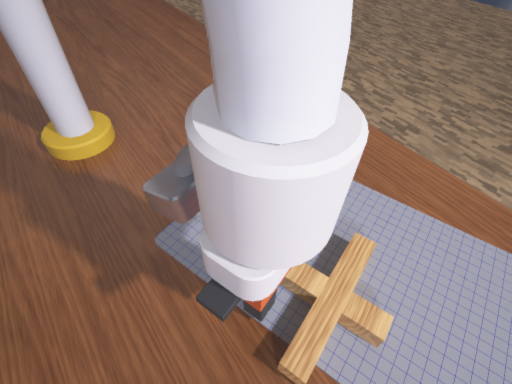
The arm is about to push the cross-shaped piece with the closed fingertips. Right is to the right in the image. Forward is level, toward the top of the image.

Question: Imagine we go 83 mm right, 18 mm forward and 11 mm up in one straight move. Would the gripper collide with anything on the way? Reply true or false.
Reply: true
